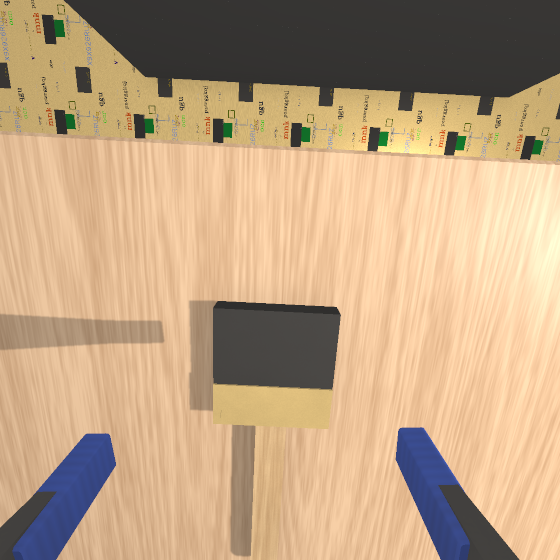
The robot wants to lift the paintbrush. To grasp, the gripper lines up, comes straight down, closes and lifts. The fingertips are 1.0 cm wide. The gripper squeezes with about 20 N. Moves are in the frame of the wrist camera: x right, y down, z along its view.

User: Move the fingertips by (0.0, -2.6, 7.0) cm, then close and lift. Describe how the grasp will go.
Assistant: It's held firmly, and lifts cleanly.

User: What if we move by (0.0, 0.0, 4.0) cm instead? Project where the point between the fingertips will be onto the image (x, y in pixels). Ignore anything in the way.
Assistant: (262, 394)
